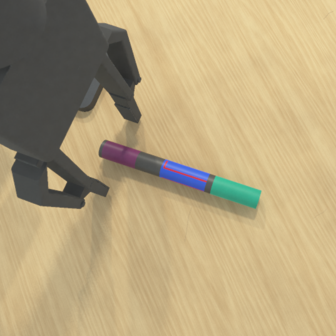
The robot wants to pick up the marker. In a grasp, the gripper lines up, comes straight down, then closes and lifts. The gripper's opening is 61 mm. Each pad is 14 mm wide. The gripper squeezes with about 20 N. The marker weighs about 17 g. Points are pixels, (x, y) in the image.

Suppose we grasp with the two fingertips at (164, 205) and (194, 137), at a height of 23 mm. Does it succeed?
No
